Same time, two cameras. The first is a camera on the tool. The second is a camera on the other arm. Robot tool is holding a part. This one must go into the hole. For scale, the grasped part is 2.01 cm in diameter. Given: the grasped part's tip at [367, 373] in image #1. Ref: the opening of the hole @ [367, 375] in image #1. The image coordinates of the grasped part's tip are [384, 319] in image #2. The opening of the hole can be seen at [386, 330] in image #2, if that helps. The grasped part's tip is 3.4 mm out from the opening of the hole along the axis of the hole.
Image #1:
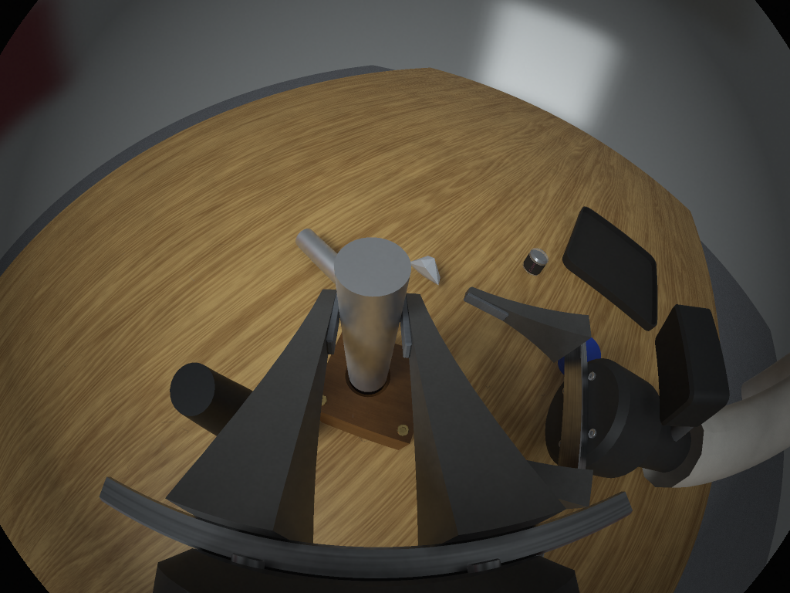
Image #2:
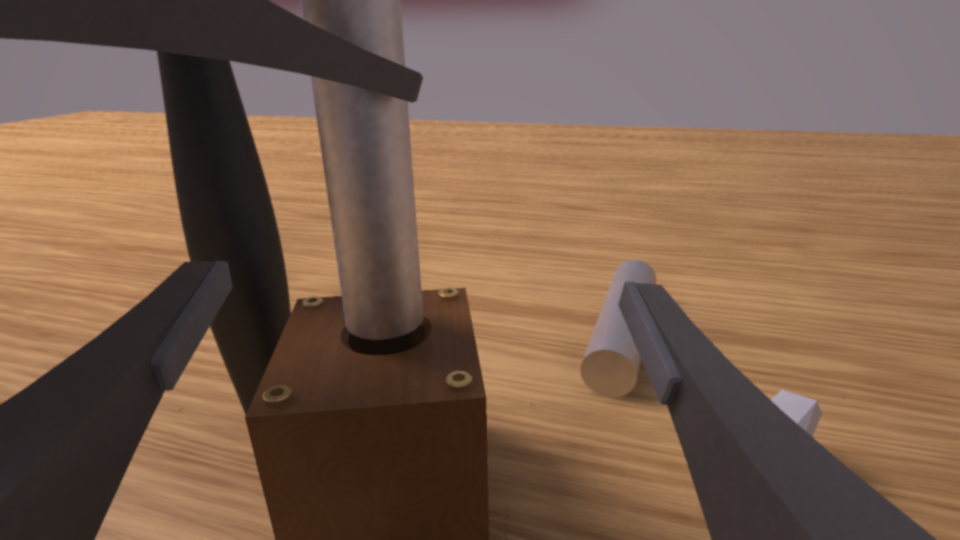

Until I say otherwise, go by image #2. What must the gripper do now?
It's lined up and straight, so guide it straight in.

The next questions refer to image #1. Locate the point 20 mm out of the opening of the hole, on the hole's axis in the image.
[368, 361]

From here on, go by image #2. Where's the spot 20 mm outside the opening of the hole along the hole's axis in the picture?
[379, 261]

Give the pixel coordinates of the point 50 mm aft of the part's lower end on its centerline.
[364, 124]

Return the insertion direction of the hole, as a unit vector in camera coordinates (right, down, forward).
[0.02, 0.91, 0.41]

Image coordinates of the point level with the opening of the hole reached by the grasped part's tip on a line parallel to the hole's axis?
[386, 330]

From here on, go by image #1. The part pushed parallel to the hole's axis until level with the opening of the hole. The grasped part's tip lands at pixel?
[367, 375]
